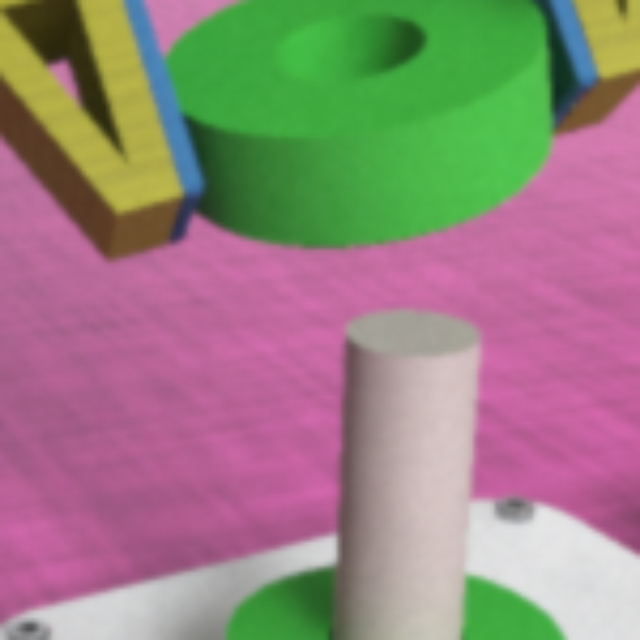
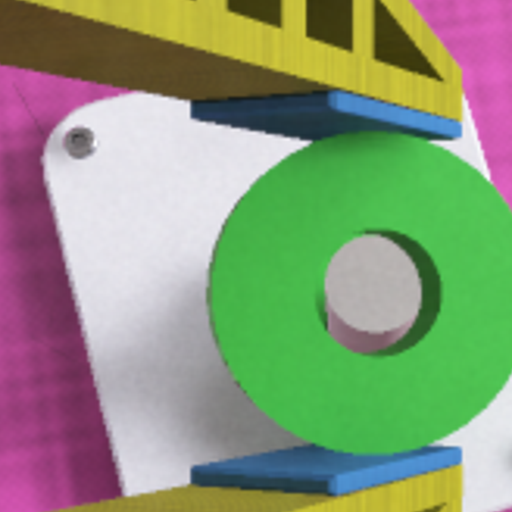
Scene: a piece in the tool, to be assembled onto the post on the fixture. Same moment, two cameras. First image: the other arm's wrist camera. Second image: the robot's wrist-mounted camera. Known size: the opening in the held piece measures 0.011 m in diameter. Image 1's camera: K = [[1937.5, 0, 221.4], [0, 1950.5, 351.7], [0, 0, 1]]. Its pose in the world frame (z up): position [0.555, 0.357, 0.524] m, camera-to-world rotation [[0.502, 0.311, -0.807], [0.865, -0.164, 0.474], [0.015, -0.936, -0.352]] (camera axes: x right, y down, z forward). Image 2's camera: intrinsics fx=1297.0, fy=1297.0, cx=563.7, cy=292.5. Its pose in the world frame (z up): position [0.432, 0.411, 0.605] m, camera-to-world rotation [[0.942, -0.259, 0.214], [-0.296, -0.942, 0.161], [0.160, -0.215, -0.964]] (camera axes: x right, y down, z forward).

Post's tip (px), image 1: x=412, y=332
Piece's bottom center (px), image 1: x=363, y=154
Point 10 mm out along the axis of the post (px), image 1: x=419, y=205
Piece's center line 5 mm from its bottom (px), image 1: x=355, y=93
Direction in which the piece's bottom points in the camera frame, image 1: [0.15, 0.83, 0.53]
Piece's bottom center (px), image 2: x=362, y=292
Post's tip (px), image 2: x=375, y=283
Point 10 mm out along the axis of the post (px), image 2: x=377, y=260
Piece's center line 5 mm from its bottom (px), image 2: x=371, y=292
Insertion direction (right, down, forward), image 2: [-0.16, 0.21, 0.96]
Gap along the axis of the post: 13.7 mm
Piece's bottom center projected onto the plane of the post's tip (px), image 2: x=360, y=321
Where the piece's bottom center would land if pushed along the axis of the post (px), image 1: x=356, y=329

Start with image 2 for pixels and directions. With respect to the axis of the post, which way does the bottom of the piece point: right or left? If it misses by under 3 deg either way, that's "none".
Left

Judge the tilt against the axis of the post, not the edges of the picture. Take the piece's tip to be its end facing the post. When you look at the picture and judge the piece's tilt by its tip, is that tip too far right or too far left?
The tip is too far left.

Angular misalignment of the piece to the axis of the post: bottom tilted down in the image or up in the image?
Up

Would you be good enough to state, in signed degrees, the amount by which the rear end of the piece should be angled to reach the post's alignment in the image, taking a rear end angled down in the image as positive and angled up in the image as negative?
-12°

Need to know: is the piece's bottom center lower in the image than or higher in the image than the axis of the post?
Lower

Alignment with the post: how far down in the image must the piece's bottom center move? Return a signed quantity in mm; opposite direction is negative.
-4.1
